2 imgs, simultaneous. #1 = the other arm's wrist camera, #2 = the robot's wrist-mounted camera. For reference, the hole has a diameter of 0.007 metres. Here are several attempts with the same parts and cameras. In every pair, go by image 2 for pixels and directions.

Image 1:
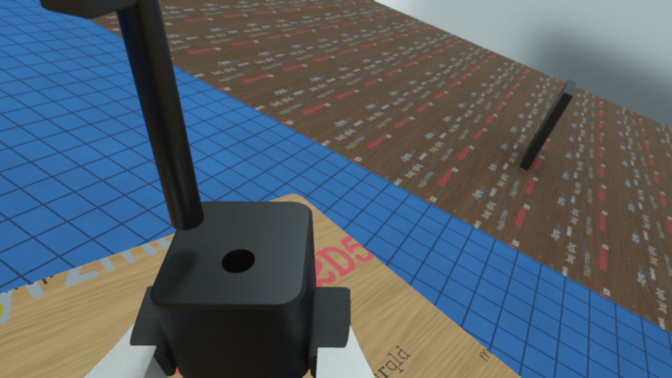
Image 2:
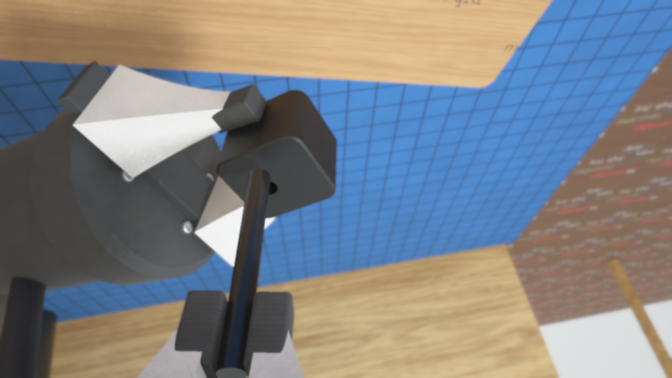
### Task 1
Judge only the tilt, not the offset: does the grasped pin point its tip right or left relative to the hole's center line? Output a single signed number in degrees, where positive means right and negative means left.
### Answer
-2
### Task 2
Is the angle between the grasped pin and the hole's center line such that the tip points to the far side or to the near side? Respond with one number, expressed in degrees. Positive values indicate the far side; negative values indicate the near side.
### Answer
1
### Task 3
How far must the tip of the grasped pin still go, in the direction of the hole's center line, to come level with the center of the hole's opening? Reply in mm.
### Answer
6.8 mm

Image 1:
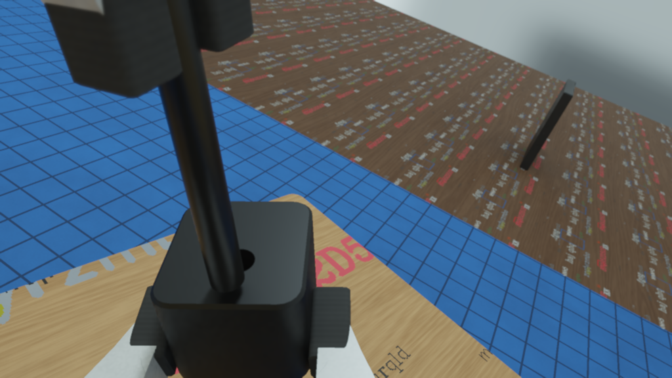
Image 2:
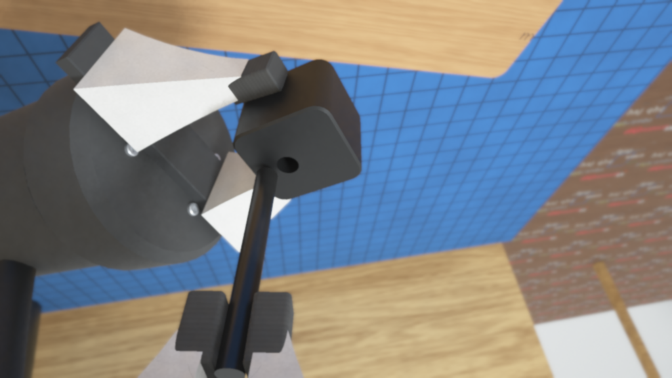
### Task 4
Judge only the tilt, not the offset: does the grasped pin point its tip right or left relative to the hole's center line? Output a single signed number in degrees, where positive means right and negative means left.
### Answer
0
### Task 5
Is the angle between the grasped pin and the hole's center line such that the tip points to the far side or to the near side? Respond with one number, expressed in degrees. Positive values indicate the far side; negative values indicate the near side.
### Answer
0
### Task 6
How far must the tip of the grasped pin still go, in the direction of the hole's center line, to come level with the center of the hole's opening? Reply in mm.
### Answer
2.1 mm

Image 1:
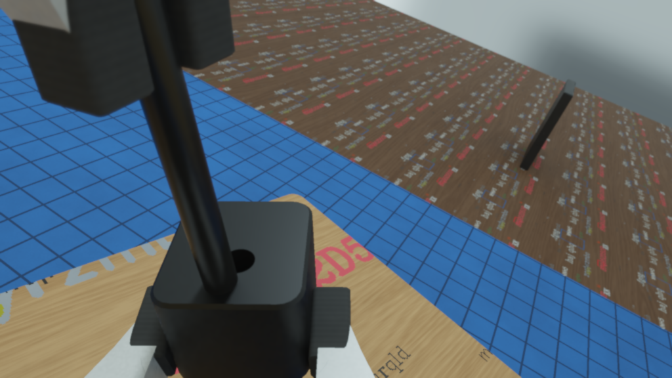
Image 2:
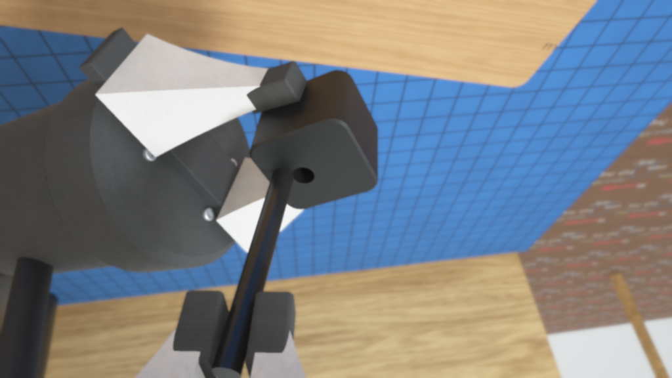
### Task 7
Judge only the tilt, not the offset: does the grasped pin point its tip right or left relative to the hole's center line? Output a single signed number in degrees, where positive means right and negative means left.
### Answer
3
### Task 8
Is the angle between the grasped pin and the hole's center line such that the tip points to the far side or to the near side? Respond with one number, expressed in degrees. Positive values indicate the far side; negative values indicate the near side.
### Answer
-1
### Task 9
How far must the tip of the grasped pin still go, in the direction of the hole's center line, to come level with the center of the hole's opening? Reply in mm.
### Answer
0.3 mm

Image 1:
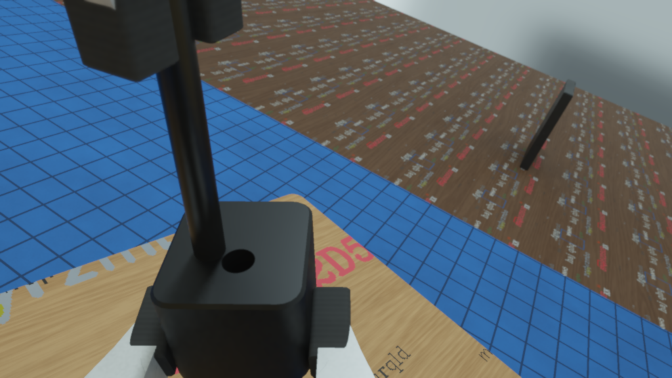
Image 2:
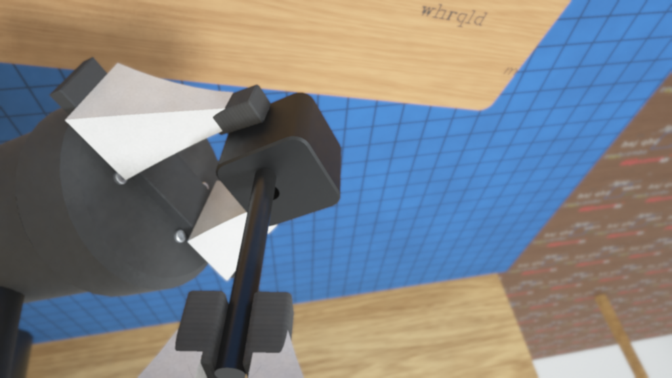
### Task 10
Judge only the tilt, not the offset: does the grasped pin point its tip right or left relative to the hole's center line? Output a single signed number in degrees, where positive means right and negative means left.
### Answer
-1
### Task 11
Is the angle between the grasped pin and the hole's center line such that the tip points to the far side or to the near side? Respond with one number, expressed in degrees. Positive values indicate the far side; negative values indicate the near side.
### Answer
-3
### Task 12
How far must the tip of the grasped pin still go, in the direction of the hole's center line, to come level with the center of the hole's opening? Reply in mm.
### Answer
0.4 mm

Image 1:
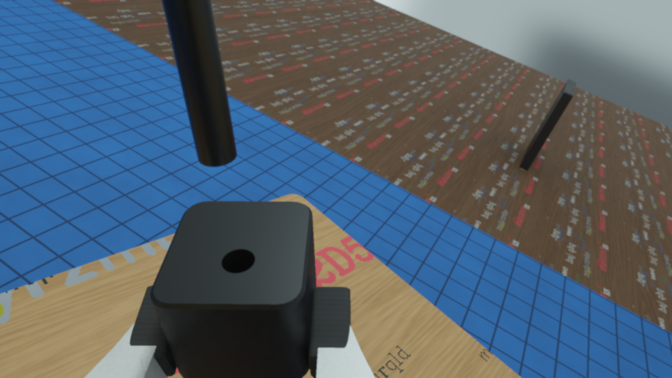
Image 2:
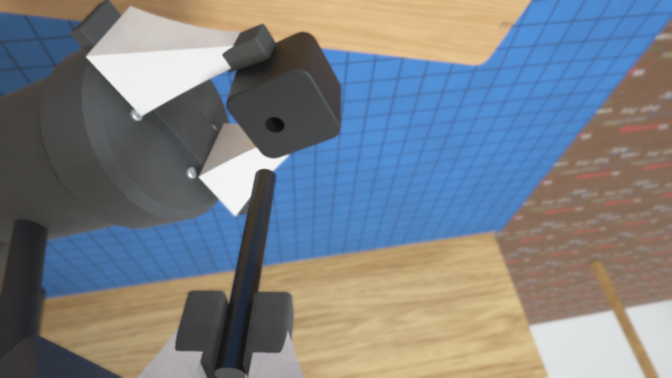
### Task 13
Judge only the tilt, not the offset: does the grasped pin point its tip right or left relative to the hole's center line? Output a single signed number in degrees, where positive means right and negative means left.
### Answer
0
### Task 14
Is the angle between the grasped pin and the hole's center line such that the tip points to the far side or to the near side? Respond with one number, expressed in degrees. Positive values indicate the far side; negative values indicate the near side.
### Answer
0
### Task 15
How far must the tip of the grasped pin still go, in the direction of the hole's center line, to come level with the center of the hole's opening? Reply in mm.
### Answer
26.3 mm
